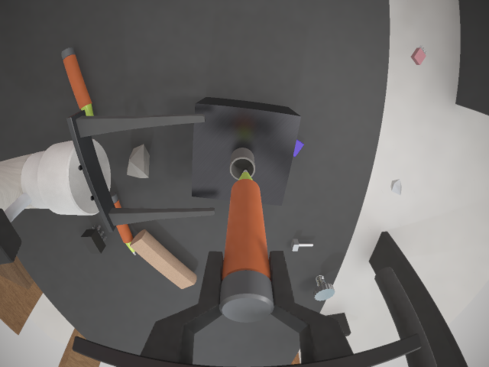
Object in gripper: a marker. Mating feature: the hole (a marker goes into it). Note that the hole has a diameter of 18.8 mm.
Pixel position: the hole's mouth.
(242, 169)
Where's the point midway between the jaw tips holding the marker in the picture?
(246, 260)
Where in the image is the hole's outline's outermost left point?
(231, 169)
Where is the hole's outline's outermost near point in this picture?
(242, 158)
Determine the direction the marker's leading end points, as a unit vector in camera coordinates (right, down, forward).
[0.00, -0.44, 0.90]
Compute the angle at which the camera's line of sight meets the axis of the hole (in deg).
24 degrees
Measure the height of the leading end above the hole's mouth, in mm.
11.7 mm
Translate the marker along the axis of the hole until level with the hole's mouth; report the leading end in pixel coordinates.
(245, 164)
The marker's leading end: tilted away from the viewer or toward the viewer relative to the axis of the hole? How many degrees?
away, 2 degrees
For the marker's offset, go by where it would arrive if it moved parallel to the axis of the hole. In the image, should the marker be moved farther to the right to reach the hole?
No
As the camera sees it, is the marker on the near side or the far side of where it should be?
the near side
